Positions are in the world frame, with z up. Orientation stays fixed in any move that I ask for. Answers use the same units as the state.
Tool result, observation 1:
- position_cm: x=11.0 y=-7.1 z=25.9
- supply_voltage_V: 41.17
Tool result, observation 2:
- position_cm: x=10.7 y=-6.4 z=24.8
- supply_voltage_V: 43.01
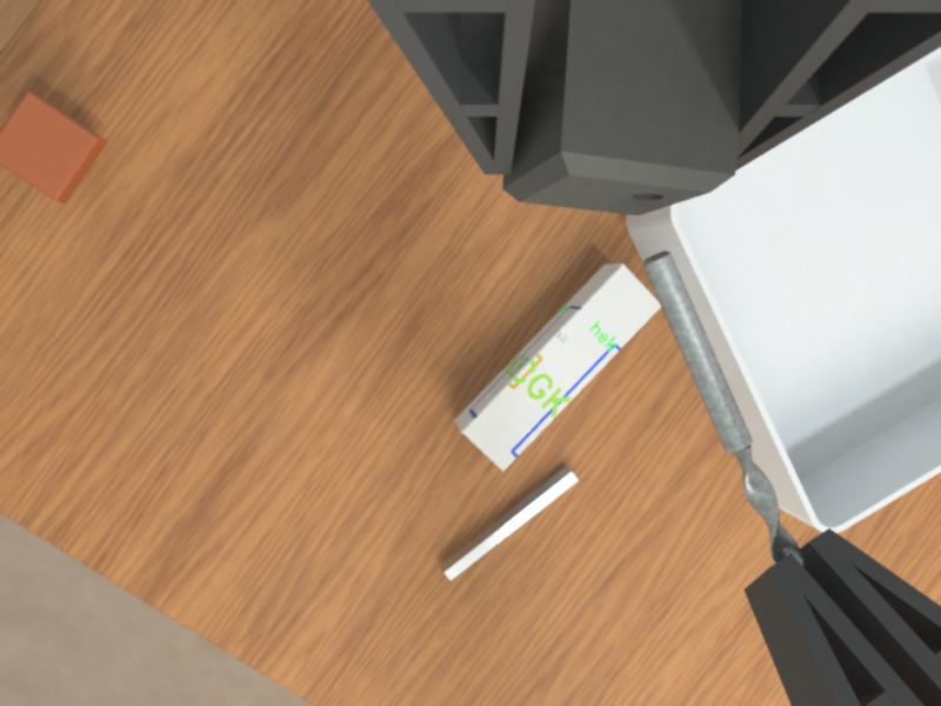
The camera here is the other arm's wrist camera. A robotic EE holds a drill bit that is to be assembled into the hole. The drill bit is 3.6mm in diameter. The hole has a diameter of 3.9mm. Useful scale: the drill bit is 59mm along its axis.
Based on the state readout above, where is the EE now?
x=10.7 y=-6.4 z=24.8
